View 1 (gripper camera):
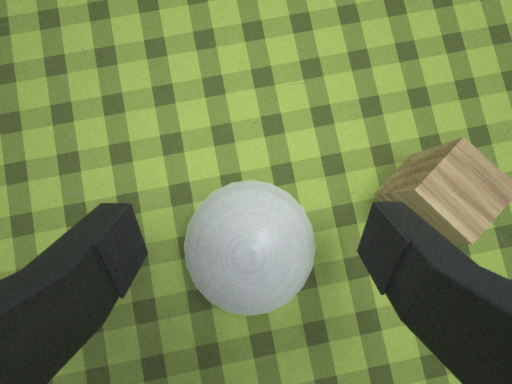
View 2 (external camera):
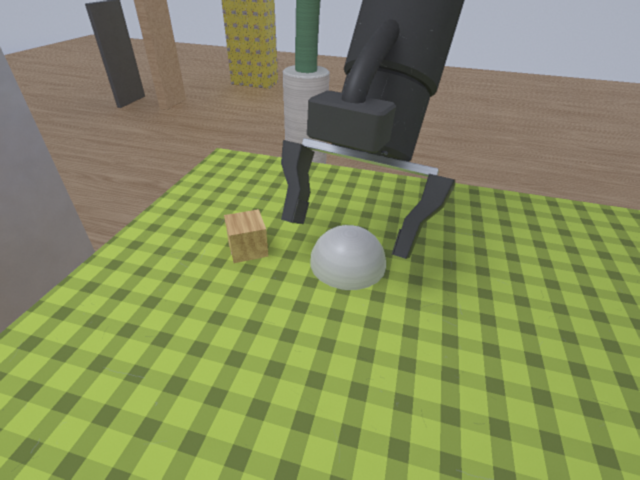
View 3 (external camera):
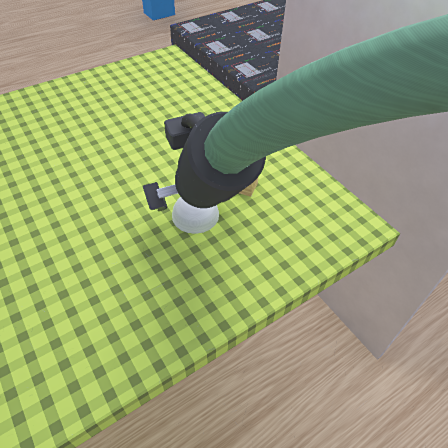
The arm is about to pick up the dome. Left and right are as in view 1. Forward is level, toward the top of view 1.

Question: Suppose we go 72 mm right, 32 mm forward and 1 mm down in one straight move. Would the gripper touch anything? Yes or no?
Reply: Yes
